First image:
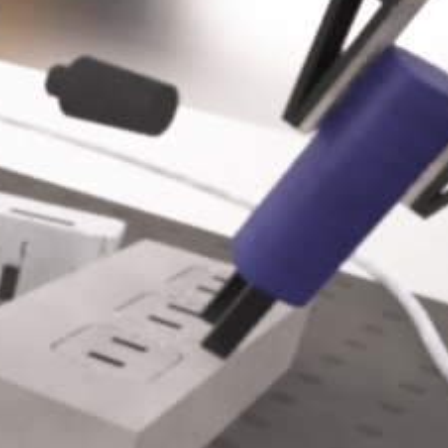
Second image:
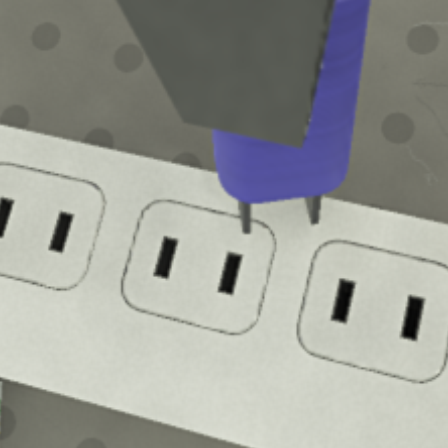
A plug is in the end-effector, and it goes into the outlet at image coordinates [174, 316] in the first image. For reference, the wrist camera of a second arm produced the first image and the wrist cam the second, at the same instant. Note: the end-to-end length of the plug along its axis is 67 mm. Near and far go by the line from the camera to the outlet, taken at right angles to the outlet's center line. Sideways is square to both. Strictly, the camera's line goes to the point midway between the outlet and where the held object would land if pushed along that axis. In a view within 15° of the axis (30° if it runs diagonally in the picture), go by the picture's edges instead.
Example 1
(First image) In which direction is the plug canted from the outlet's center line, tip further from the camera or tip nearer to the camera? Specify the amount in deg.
further, 7°
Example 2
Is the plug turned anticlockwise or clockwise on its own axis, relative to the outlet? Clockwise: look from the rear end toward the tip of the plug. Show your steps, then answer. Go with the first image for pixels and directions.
Across its tip, its midline runs from (198, 330) to (223, 344)
Matched to the outlet, that would run from (199, 328) to (222, 347)
So it's rolled about 25° anticlockwise
Answer: anticlockwise
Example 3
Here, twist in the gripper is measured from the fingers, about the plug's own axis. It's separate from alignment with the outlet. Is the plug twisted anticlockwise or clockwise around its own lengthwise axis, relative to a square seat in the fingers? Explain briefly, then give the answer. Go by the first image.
Across its tip, its midline runs from (198, 330) to (223, 344)
Square in the fingers, that would run from (199, 328) to (222, 347)
So it's rolled about 25° anticlockwise
Answer: anticlockwise
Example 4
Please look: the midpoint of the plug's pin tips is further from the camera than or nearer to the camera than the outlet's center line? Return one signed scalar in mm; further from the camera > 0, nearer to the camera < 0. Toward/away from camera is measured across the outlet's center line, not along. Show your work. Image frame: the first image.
The first image: tip at (210, 337), outlet at (174, 316)
The second image: tip at (277, 215), outlet at (197, 265)
Let g be the gap along the axis, d the offset away from the first image's camera, and s the offset to the right in the first image
s ≈ 8.8 mm
In the first image it looks -2.6 mm out along the axis: 0.95 g + 0.3 d = -2.6
In the second image it looks -5.8 mm out along the axis: 0.22 g + 0.76 d + 0.62 s = -5.8
Solving: g = 2.1 mm, d = -15.4 mm
Answer: -15.4
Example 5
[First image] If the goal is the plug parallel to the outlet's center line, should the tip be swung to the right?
yes
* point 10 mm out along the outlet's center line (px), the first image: (186, 275)
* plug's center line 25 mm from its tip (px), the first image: (286, 249)
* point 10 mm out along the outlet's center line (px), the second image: (188, 257)
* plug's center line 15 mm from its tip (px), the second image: (279, 171)
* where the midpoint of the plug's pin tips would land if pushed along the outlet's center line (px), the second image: (279, 217)
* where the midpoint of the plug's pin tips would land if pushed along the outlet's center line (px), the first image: (207, 347)
